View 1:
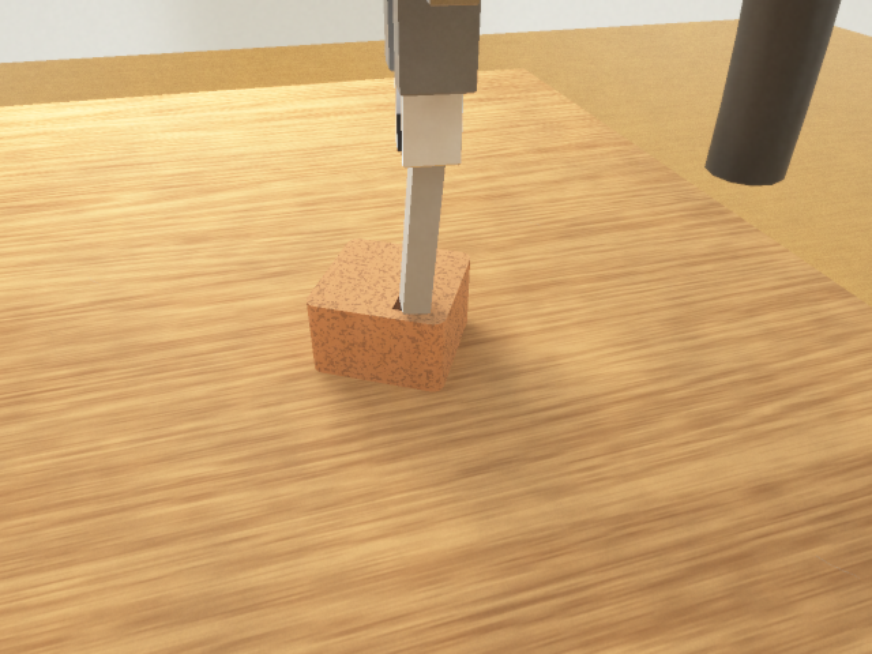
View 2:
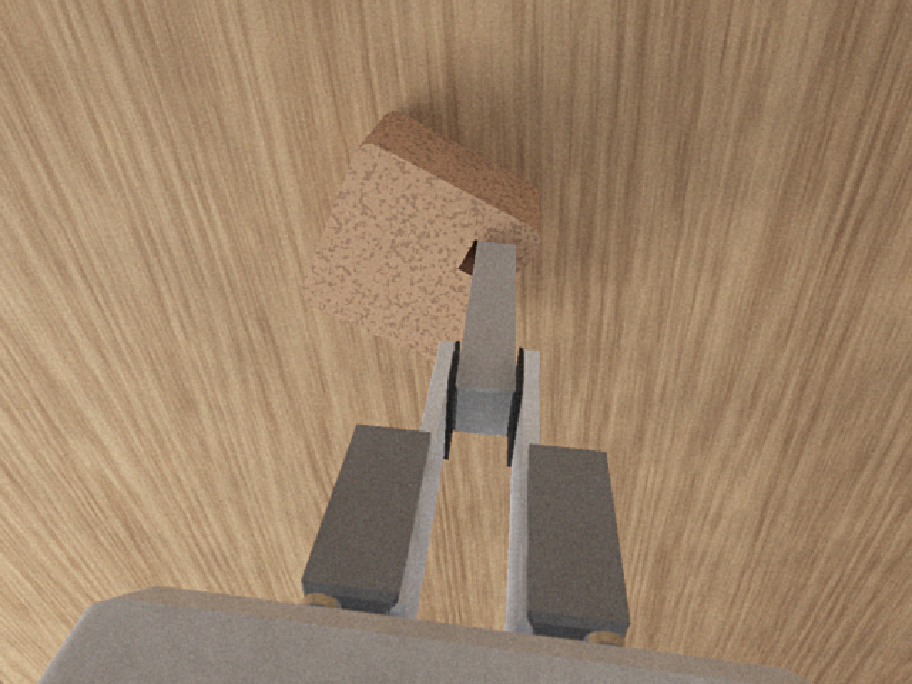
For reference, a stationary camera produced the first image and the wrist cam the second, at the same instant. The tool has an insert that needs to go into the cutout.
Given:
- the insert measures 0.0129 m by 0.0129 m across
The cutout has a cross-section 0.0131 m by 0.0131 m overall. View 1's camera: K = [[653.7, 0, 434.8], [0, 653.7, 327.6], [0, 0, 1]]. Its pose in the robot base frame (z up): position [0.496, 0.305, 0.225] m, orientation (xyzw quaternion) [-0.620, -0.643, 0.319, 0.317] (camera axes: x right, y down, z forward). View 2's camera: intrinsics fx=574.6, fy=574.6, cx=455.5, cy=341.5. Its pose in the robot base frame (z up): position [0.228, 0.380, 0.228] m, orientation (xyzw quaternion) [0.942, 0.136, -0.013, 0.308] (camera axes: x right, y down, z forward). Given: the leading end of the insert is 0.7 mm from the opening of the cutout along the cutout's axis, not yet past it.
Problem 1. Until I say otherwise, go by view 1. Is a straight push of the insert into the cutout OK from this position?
Not yet. Tilt the insert's rear end 4° left, pivoting on its tip. Twist it 24° clockwise, as seen from its rear end. Move the insert 2.5 mm left and 3.8 mm away from the camera. Then slide it straight in.
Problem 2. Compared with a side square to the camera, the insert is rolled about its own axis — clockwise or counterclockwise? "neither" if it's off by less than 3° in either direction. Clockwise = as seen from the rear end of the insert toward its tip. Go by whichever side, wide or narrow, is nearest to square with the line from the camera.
Counterclockwise
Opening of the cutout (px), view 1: [409, 303]
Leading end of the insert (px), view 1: [414, 306]
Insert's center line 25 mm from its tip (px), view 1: [418, 260]
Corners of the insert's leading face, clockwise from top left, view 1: [400, 300], [424, 299], [428, 313], [404, 314]
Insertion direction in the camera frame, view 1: [-0.01, 0.80, 0.60]
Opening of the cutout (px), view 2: [482, 262]
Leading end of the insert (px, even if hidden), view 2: [495, 259]
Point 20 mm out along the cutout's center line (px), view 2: [478, 292]
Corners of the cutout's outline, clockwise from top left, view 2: [474, 239], [508, 256], [490, 285], [457, 269]
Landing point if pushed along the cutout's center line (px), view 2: [495, 258]
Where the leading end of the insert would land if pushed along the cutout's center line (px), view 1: [414, 308]
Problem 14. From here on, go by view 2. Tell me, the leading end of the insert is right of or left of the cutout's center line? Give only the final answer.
Right
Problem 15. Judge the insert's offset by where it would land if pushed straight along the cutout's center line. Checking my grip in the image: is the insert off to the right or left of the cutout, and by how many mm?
Right, 4.0 mm
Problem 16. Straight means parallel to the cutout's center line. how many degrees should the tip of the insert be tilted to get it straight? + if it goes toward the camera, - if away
+4°
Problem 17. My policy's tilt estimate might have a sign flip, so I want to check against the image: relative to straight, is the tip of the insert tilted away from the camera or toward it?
The tip is tilted away from the camera.
